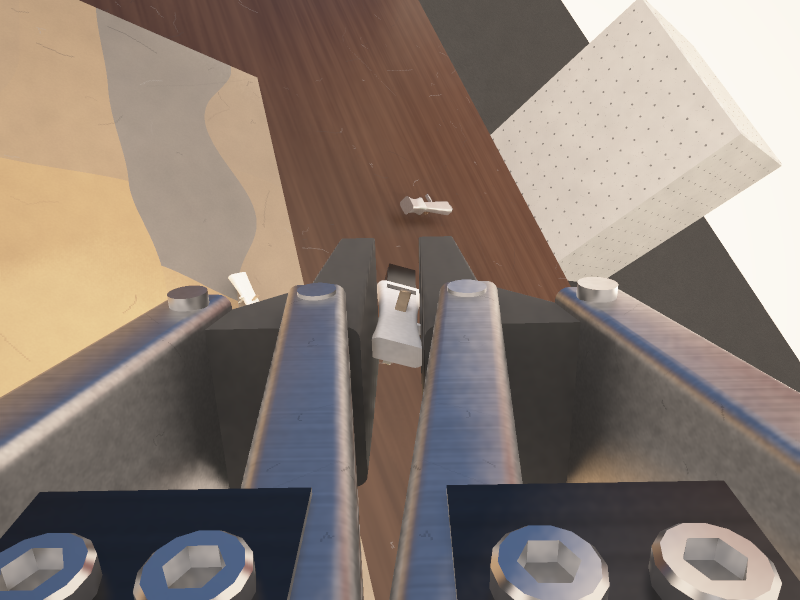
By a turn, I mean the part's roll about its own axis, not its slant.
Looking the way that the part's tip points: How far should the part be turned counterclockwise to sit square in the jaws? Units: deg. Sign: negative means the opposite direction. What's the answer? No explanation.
+17.0
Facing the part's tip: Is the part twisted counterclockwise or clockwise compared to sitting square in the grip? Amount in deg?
Counterclockwise, 17.0 degrees
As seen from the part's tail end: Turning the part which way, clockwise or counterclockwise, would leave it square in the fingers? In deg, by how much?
Counterclockwise, 17.0 degrees
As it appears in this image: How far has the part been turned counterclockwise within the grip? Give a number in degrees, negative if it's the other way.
-17.0
